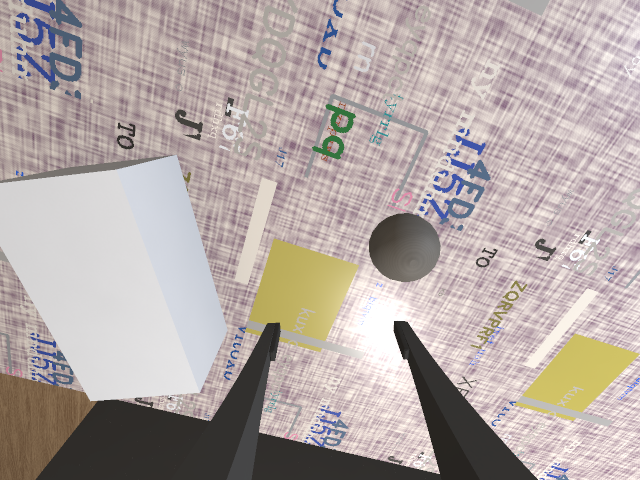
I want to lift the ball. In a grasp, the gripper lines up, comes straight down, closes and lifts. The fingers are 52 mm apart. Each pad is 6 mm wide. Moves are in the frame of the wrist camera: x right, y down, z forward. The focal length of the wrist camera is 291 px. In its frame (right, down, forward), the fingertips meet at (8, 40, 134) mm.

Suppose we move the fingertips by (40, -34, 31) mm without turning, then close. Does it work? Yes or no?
Yes

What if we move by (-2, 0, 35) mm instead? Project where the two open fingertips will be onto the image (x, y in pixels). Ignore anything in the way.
(284, 308) and (374, 307)

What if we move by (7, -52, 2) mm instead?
(296, 214) and (407, 212)

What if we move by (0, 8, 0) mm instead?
(280, 344) and (393, 343)

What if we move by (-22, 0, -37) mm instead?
(200, 359) and (355, 357)

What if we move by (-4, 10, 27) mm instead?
(280, 330) and (374, 329)

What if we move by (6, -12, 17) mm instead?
(296, 293) and (397, 292)

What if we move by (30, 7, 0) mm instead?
(344, 341) and (457, 340)

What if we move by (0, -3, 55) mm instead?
(292, 296) and (371, 295)
